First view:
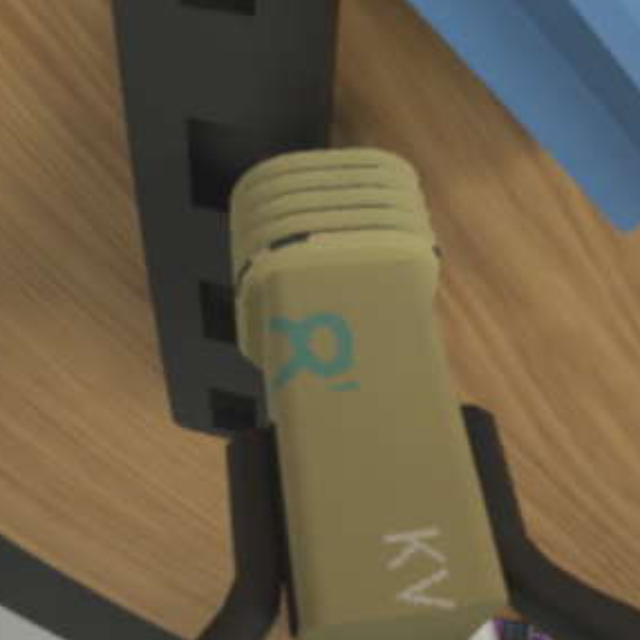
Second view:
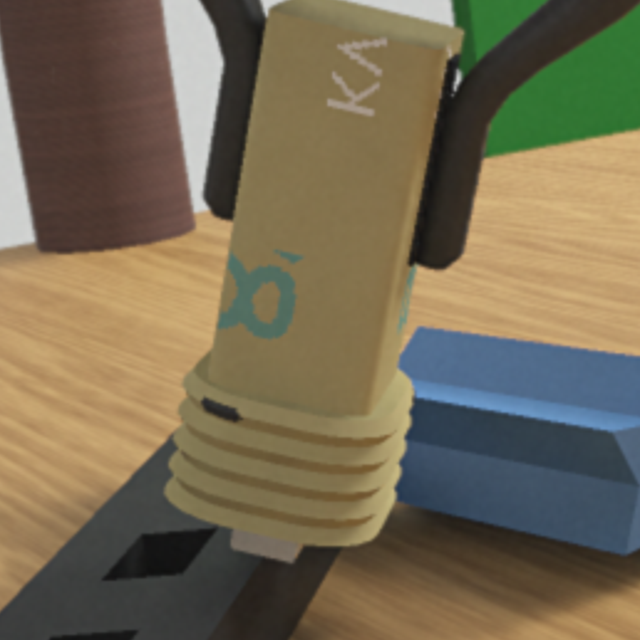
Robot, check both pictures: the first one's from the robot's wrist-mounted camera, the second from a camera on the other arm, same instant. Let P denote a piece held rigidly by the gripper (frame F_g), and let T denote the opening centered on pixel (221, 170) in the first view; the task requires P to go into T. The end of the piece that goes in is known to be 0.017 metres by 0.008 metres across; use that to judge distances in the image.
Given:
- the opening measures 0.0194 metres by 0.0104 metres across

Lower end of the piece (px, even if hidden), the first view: [318, 200]
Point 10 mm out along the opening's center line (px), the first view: [201, 217]
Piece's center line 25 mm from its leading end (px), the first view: [342, 342]
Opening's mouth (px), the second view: [161, 553]
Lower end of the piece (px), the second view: [275, 535]
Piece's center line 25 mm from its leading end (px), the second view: [310, 345]
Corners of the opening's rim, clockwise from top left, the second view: [141, 534], [219, 527], [182, 574], [99, 581]
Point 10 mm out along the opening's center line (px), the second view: [147, 478]
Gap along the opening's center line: 2 mm
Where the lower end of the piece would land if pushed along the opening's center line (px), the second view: [277, 546]
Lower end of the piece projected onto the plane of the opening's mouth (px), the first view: [320, 193]
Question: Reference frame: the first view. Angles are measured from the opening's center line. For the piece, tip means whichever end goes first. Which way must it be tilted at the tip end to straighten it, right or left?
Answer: right
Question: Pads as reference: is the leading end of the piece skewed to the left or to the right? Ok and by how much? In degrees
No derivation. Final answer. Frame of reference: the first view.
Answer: 0 deg
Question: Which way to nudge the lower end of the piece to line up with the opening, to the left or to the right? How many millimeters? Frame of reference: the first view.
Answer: 15 mm left
